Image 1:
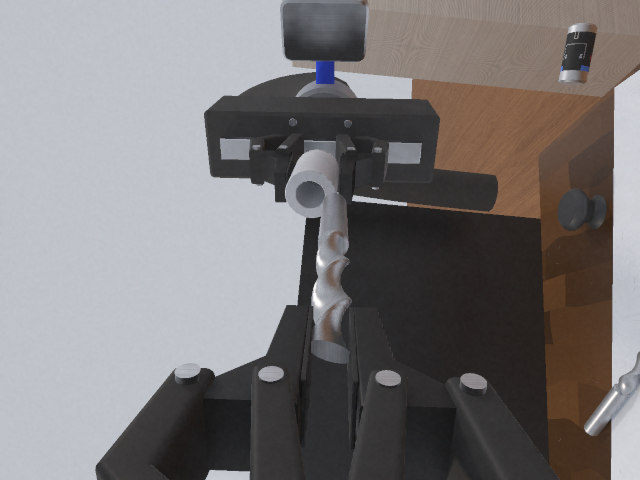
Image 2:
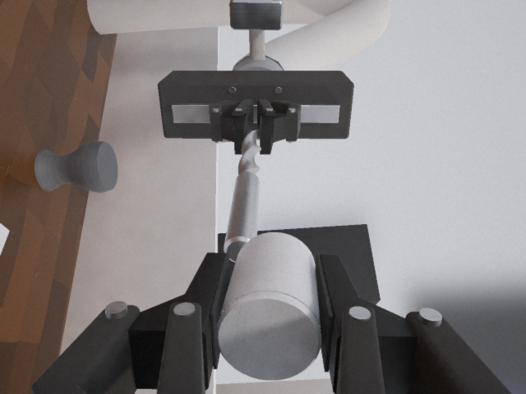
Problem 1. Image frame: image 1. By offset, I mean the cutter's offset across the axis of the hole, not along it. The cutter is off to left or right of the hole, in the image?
Right

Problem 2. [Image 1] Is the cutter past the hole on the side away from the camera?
No

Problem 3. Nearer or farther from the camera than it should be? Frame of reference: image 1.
nearer

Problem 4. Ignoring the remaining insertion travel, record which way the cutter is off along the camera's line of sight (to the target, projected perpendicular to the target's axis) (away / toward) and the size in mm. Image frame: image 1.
Toward, 2.9 mm

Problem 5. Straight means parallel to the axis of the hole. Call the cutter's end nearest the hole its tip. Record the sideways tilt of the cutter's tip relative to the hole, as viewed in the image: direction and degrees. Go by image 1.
Left, 2°

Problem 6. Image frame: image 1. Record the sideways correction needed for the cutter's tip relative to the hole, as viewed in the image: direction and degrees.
Right, 2°

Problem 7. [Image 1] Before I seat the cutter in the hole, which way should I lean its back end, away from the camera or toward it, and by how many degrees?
Away from the camera, by 9 degrees.

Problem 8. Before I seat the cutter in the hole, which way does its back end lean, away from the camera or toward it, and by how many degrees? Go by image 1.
Toward the camera, by 9 degrees.
